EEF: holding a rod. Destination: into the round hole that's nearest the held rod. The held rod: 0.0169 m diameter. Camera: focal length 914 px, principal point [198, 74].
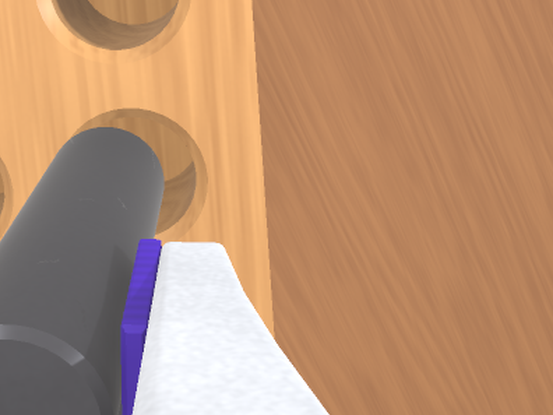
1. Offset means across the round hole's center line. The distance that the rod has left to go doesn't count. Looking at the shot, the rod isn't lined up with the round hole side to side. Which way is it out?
Left

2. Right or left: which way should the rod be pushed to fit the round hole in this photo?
It should be pushed to the right.

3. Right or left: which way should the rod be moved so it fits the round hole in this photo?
right

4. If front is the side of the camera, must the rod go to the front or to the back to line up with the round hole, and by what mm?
To the back, 2 mm.

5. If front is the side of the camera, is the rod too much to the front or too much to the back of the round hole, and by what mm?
Too much to the front, 2 mm.
